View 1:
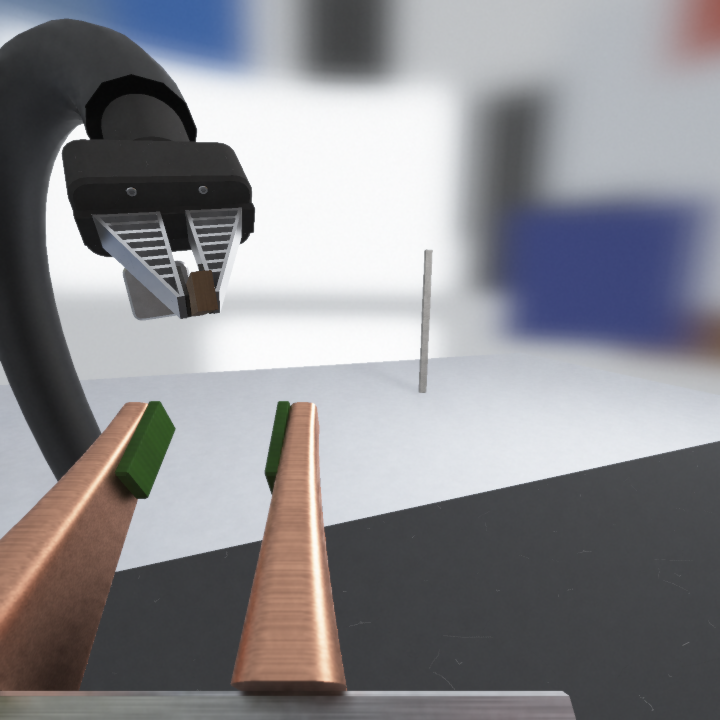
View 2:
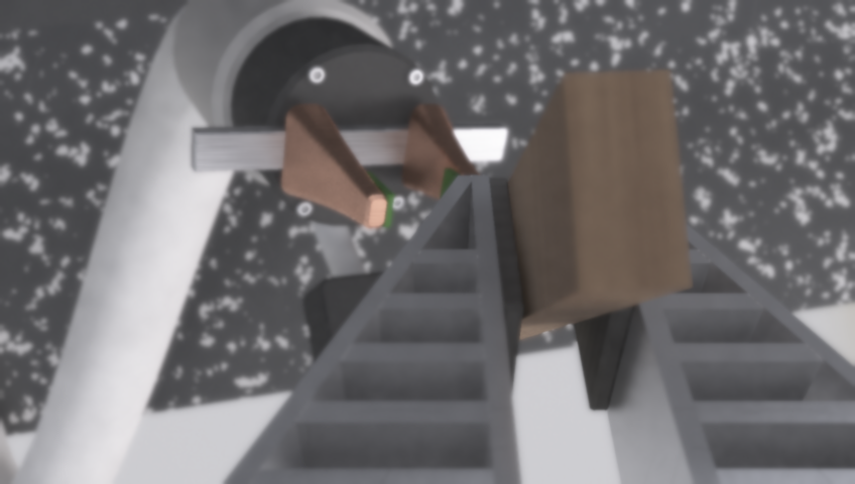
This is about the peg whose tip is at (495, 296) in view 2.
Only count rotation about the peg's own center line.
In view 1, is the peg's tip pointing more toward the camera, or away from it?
toward

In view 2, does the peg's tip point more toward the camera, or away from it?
away

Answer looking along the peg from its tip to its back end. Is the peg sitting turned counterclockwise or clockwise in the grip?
clockwise

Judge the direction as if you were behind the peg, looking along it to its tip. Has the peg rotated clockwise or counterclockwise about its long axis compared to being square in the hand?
counterclockwise
